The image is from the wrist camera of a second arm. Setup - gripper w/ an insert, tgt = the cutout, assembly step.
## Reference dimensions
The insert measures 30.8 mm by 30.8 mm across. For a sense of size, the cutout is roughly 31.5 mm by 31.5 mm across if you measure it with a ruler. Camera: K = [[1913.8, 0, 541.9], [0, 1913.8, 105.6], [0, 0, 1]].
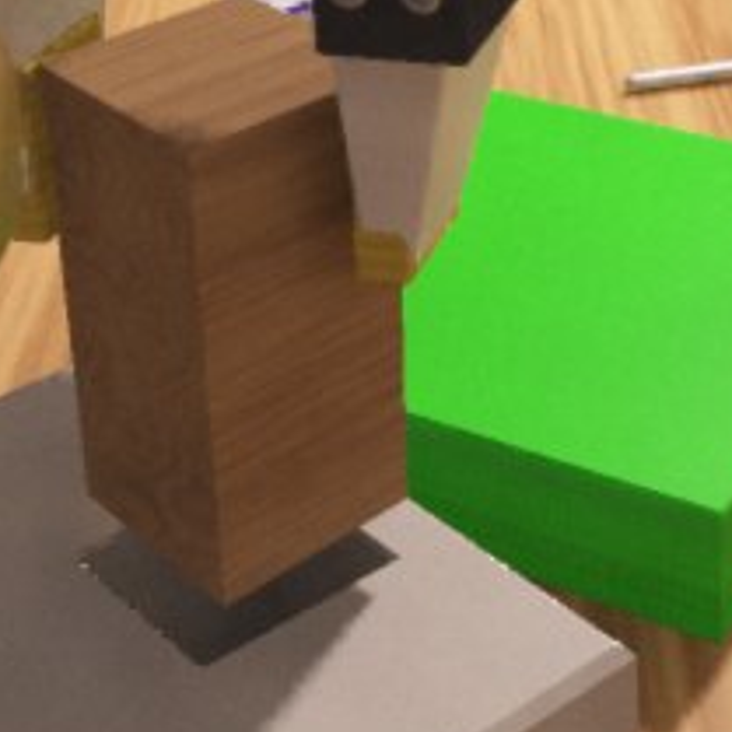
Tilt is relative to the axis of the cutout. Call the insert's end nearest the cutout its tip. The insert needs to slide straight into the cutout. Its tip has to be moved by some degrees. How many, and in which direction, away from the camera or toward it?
3 degrees, toward the camera.
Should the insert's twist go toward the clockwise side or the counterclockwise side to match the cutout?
clockwise
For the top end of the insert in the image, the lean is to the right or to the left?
right
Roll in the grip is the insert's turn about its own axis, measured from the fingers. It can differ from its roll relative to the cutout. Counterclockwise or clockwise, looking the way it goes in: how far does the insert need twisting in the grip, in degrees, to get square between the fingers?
counterclockwise, 30 degrees
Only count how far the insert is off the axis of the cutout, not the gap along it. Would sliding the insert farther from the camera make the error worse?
No
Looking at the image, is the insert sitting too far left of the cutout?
No
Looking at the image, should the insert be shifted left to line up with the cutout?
Yes
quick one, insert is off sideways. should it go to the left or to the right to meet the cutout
to the left
